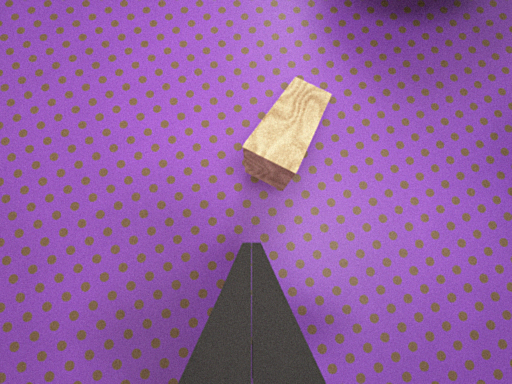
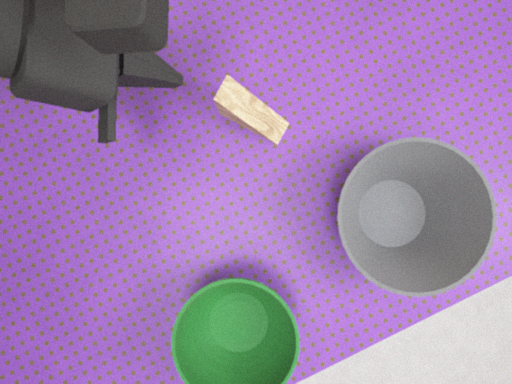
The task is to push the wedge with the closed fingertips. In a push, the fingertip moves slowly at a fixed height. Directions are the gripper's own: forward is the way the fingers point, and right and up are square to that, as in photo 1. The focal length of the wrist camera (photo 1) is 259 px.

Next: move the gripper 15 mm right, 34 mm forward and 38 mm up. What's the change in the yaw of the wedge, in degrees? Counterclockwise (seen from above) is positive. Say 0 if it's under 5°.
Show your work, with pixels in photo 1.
The push goes from (251, 252) to (284, 139).
In photo 1, it goes mostly up.
The center of mass is at (285, 137). Projected to the push's height, it's at (290, 122).
The push's line passes through the center of mass.
Pushing up, through the center of mass, slides it with almost no turn.
Answer: 0

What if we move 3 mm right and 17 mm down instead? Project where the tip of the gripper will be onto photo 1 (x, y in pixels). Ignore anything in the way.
(257, 279)

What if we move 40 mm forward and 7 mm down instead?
(251, 209)

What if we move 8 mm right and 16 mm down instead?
(268, 277)
